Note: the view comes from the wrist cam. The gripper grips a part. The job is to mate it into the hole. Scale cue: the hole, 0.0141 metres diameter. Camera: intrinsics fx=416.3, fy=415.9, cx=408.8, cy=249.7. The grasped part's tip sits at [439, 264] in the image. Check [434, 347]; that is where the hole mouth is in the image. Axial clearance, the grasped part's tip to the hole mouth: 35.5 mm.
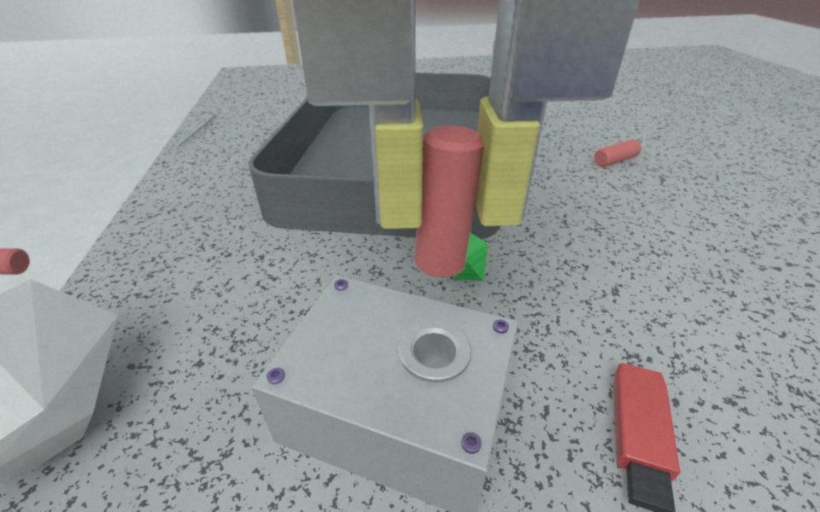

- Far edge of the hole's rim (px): [435, 330]
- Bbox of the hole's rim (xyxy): [413, 330, 456, 365]
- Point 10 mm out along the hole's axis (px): [435, 326]
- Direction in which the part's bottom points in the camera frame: [-0.05, 0.82, 0.57]
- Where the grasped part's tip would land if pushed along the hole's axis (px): [435, 347]
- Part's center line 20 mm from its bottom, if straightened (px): [442, 202]
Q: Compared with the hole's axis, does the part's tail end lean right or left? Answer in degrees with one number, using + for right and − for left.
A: +3
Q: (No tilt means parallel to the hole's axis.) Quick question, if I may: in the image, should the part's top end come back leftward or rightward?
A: It should come back 3° leftward.
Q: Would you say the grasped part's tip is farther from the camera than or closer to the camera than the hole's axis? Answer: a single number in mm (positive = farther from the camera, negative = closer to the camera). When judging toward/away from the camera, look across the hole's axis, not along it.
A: 0.0
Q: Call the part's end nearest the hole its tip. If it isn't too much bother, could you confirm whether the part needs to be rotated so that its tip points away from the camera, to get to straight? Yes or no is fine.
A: Yes
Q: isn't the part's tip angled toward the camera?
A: yes
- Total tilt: 5 degrees
